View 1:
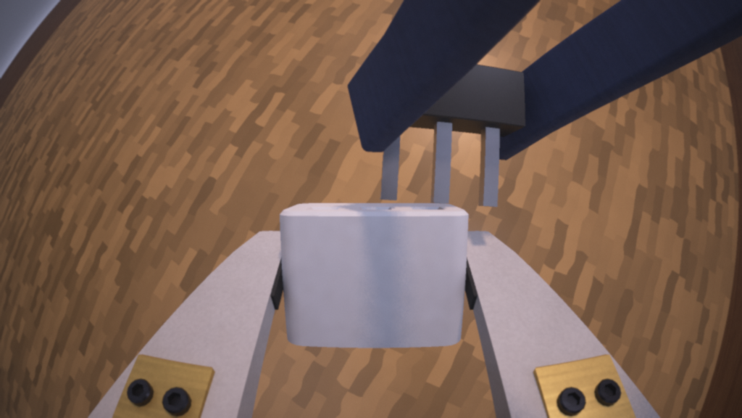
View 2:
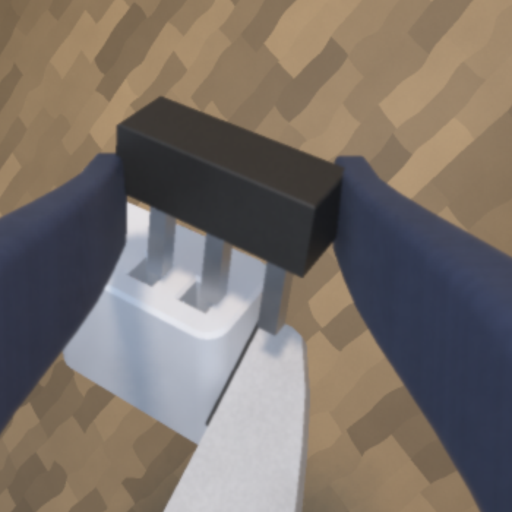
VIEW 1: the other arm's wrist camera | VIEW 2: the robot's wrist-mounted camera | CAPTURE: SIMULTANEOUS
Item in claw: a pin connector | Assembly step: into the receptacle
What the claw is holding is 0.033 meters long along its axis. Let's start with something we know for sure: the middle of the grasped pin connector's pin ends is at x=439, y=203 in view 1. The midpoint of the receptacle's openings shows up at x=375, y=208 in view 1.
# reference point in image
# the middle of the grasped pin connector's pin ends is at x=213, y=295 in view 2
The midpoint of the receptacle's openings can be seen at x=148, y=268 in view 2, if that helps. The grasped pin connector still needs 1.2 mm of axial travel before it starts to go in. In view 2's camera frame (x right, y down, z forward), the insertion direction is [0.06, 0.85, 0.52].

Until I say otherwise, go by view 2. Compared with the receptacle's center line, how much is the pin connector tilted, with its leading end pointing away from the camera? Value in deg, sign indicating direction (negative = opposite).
-2
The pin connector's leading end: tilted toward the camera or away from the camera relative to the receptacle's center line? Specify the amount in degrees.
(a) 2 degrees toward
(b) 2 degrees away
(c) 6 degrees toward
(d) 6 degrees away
a
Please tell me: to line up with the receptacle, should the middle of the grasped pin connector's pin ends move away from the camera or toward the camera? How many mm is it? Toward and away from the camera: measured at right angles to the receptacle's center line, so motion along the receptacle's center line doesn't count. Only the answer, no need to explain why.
away, 9 mm
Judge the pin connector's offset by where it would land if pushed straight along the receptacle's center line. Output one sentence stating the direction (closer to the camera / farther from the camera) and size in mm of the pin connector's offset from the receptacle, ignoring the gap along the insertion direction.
The pin connector is 9 mm closer to the camera.
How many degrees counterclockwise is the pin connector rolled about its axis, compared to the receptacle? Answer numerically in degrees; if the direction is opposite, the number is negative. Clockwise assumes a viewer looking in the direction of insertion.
1
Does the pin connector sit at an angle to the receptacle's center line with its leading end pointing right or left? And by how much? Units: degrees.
left, 6 degrees
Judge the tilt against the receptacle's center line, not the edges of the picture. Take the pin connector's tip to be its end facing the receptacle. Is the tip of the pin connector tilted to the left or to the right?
The tip is tilted to the left.
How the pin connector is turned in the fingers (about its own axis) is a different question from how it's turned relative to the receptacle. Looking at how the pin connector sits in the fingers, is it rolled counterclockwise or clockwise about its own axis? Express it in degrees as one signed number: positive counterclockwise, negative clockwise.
-30
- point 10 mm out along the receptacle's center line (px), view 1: x=375, y=164
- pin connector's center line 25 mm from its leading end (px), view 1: x=443, y=99
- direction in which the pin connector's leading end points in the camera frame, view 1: [-0.06, 1.00, 0.01]
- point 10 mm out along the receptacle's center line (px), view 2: x=145, y=228
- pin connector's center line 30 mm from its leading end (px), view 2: x=228, y=159
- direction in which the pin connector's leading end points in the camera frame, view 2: [-0.05, 0.87, 0.48]
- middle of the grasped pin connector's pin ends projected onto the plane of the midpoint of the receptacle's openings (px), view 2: x=213, y=300
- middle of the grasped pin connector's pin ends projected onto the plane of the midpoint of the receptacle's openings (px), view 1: x=439, y=208
